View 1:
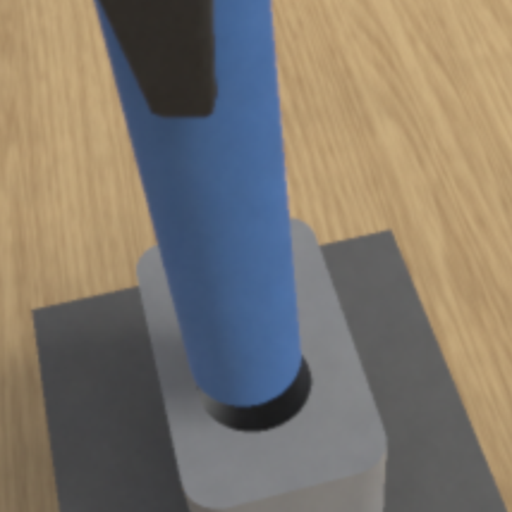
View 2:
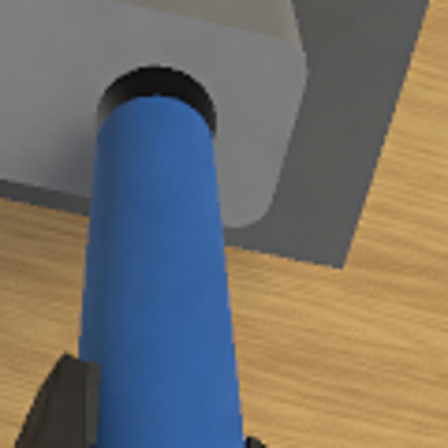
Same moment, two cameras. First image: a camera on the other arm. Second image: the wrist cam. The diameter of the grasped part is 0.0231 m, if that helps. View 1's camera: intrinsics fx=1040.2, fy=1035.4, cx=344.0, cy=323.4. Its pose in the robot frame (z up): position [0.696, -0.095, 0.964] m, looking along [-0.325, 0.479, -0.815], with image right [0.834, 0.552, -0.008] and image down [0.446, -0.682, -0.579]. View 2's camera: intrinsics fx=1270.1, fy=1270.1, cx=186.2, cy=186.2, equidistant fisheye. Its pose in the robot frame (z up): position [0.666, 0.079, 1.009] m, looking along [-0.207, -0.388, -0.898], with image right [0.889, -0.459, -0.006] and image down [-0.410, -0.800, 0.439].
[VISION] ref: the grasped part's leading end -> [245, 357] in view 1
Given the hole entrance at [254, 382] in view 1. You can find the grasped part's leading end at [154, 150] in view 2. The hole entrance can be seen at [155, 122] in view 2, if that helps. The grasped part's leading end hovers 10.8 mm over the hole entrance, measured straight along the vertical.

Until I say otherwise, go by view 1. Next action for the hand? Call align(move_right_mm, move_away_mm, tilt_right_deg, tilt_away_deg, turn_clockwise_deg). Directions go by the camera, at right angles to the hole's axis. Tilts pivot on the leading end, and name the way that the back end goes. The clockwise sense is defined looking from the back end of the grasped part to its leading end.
align(1.1, 0.4, 0, 2, 0)
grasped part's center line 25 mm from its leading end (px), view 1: [233, 288]
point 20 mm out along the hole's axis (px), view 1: [247, 329]
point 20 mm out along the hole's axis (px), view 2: [152, 164]
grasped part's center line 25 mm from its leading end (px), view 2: [154, 211]
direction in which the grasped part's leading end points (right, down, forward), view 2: [-0.03, -0.46, 0.89]
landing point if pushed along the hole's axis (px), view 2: [155, 128]
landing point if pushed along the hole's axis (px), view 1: [249, 384]
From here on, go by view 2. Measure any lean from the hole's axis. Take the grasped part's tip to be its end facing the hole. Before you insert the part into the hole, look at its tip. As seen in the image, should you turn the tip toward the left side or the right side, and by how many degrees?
The right side, 2 degrees
